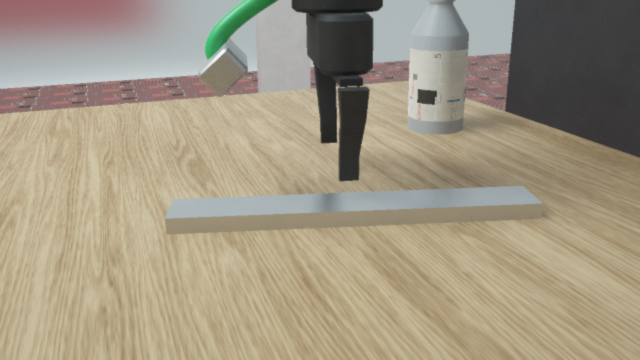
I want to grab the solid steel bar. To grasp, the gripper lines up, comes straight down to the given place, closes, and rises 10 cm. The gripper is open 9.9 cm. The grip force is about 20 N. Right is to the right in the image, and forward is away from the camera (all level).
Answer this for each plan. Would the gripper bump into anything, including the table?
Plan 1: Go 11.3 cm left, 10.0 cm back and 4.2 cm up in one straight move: No
